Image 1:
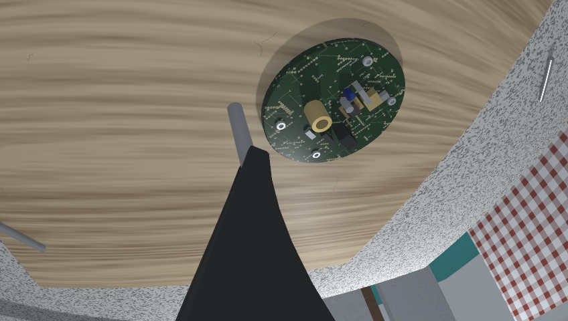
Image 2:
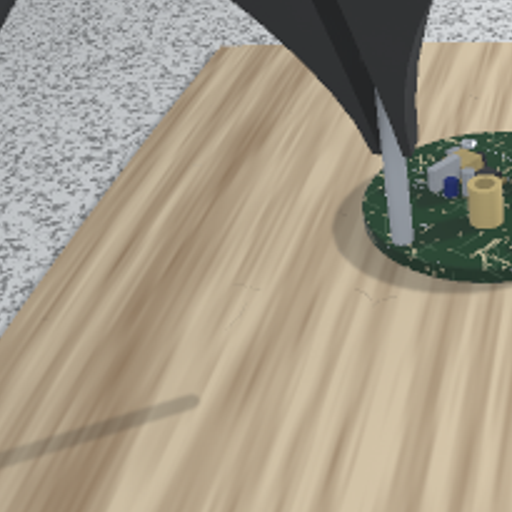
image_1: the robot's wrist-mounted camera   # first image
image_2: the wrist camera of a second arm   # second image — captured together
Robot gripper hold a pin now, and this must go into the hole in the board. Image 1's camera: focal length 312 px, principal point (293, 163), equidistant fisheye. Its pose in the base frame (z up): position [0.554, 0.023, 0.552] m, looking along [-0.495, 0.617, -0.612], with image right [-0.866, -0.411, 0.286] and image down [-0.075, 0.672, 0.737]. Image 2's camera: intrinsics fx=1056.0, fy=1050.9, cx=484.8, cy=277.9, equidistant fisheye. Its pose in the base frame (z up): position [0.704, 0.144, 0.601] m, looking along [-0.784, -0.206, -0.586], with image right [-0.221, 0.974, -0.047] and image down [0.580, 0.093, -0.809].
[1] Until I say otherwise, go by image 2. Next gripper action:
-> Move the pin 20 mm to the right and 38 mm further from the camera. Then push it straight in.
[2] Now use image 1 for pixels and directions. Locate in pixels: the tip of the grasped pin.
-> (234, 108)
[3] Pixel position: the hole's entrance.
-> (322, 124)
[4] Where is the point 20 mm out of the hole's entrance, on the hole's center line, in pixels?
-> (340, 159)
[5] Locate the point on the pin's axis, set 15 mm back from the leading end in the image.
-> (243, 140)
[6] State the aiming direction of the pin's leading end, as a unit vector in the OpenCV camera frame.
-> [-0.29, -0.74, 0.61]
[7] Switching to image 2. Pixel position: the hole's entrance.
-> (484, 183)
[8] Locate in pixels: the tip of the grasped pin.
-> (402, 239)
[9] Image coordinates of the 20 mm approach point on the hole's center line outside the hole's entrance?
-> (480, 113)
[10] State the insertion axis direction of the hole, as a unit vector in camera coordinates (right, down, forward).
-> [0.05, 0.81, 0.59]
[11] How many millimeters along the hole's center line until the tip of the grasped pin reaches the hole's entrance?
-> 10 mm
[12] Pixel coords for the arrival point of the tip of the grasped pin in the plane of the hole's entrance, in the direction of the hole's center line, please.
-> (406, 276)
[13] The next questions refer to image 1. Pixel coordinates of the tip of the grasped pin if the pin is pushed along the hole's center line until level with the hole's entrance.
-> (230, 90)
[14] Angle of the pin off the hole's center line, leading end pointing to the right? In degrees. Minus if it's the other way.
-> 0
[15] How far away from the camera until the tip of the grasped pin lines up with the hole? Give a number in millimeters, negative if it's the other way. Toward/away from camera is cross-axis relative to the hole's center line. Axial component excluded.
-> 34
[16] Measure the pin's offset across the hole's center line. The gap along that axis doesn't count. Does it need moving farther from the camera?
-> Yes.
